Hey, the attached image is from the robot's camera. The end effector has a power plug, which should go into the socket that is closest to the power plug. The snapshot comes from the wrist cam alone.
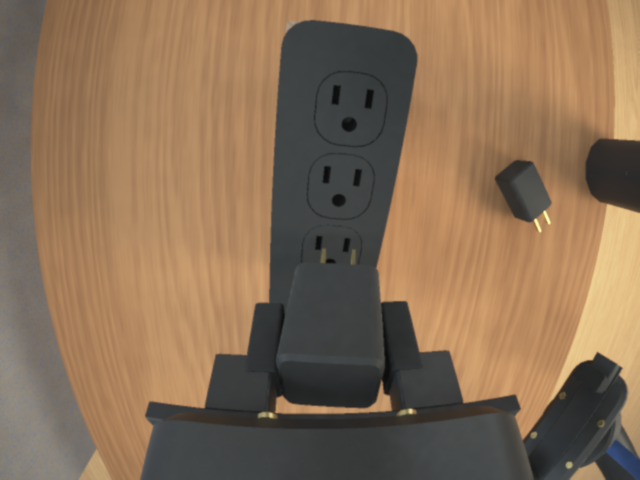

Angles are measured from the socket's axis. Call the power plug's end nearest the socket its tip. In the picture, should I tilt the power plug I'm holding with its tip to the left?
Yes
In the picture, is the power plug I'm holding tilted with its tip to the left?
No
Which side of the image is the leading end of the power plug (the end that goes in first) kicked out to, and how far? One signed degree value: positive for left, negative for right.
-6°
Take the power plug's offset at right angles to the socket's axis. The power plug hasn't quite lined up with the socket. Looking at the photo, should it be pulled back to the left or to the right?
It should be pulled back to the left.
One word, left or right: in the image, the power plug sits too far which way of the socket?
right
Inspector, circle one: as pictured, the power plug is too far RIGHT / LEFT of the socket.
Right
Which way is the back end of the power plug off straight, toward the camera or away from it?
Away from the camera, by 2°.
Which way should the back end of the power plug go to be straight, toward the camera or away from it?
Toward the camera, by 2°.
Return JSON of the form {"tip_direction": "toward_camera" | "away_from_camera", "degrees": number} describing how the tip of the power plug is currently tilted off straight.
{"tip_direction": "toward_camera", "degrees": 2}
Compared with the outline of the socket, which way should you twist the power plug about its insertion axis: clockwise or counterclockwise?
Twist it clockwise.
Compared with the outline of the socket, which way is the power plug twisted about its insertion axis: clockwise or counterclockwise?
It's twisted counterclockwise.
